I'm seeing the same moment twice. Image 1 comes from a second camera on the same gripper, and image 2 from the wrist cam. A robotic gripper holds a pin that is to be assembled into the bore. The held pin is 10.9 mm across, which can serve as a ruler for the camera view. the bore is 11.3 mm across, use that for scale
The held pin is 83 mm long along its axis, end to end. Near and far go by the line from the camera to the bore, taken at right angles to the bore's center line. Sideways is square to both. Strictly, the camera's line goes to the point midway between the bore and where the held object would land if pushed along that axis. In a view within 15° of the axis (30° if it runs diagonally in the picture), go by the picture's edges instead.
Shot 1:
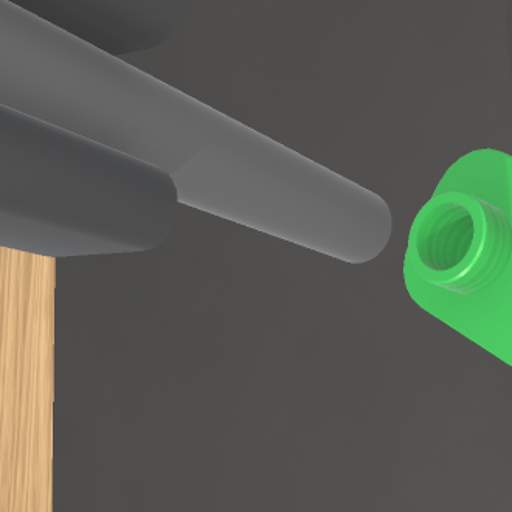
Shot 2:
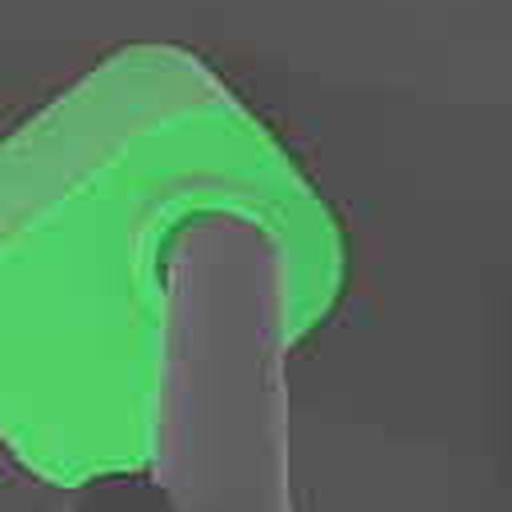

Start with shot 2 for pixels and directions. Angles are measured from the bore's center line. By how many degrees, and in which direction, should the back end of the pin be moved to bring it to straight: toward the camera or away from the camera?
5°, toward the camera
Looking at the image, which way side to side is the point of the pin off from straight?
Right
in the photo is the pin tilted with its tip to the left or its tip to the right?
right
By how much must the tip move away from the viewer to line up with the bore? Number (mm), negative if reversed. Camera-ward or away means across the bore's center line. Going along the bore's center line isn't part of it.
3.9
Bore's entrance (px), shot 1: [444, 236]
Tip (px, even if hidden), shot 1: [361, 228]
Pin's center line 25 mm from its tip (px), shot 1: [275, 190]
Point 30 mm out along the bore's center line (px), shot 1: [319, 183]
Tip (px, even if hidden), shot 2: [225, 264]
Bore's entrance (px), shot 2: [207, 262]
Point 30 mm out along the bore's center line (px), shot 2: [258, 346]
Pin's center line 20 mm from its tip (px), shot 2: [222, 367]
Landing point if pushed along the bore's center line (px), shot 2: [199, 224]
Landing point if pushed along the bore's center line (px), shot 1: [426, 253]
